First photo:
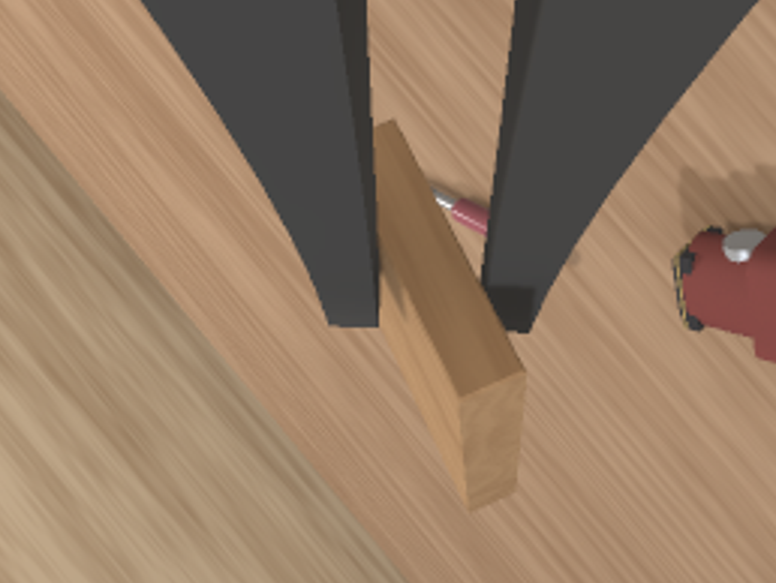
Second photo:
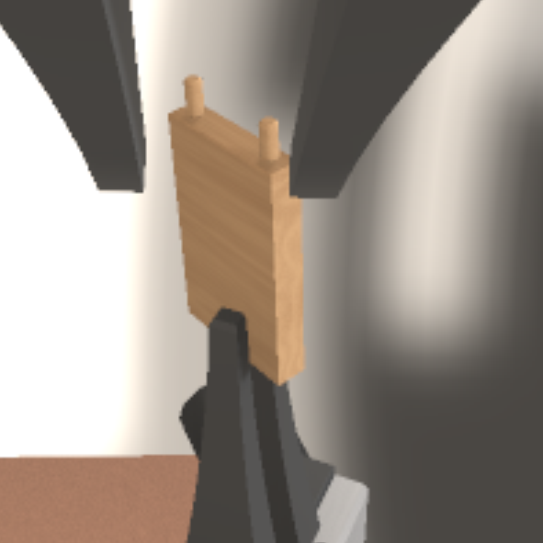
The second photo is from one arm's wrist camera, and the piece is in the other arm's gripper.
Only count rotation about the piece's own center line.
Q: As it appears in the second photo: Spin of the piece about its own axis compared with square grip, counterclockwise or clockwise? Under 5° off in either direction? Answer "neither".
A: Clockwise
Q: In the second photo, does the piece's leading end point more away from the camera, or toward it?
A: Toward
